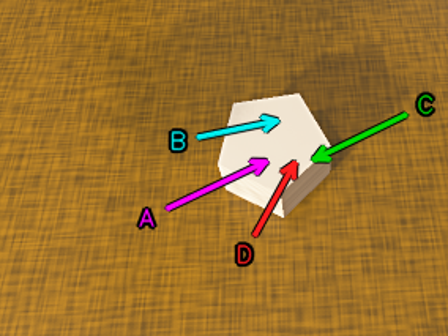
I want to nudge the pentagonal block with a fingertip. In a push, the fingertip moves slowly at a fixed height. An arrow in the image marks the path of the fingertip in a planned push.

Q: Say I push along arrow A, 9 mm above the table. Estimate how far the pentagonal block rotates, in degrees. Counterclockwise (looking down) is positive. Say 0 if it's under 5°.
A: 0
